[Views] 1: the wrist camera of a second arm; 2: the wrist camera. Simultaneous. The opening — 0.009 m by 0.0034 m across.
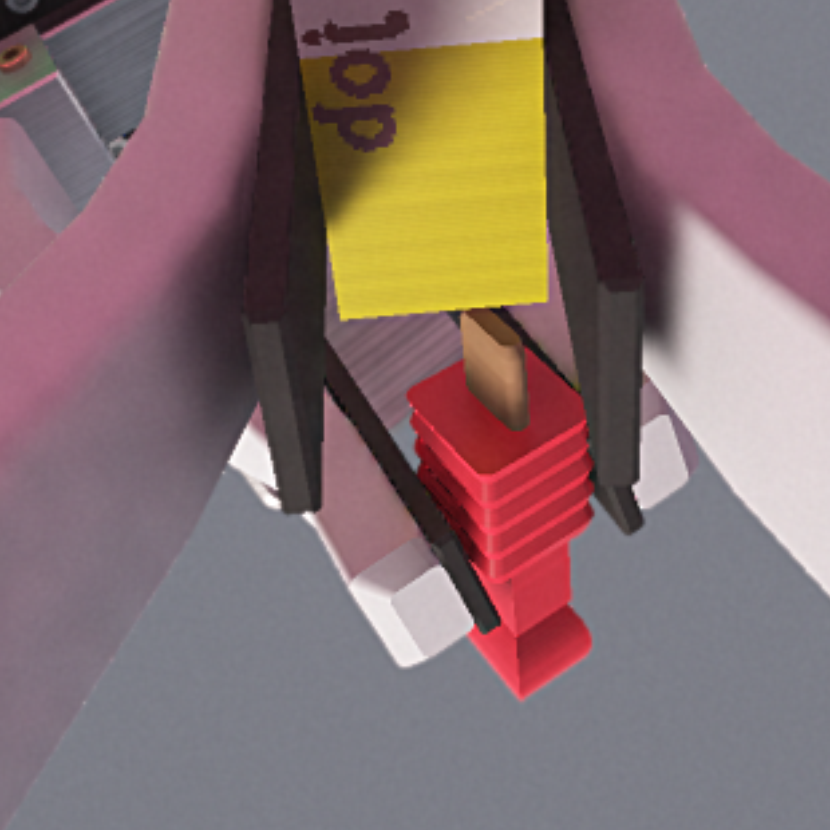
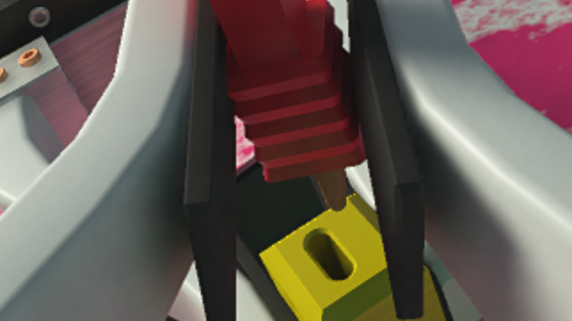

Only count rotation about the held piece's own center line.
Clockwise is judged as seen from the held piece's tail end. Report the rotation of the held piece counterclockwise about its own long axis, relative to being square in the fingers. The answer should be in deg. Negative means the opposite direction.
-7

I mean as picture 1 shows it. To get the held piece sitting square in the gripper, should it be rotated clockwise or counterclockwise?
Clockwise

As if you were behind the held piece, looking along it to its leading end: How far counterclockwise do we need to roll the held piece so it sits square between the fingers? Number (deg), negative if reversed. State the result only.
+7
